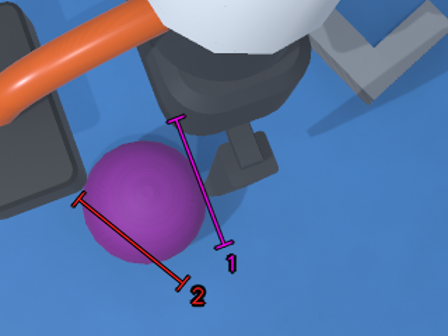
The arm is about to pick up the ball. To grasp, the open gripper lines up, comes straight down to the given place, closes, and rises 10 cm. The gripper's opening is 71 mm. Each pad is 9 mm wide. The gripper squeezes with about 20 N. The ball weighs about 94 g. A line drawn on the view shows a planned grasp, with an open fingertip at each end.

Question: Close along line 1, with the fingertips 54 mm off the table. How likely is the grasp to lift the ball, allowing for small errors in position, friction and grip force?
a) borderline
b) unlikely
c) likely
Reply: b
